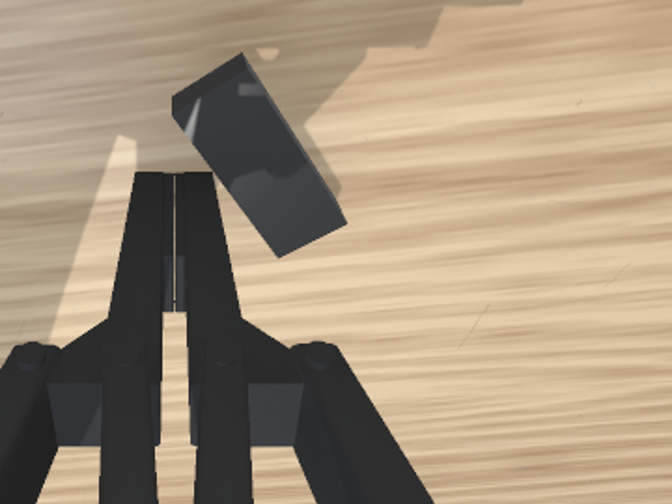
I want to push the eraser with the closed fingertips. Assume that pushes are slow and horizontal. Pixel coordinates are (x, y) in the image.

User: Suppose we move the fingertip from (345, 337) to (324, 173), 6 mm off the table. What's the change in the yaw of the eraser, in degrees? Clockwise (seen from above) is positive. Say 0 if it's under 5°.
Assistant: -18

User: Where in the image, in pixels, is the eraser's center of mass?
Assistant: (261, 161)
